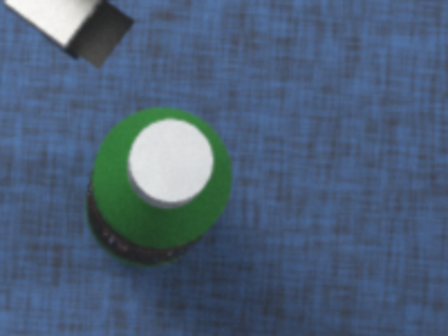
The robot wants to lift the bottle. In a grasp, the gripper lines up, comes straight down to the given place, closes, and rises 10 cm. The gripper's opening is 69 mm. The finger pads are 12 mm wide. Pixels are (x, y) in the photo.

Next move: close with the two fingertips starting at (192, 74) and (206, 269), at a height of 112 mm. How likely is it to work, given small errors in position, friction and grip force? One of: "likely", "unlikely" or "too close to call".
too close to call
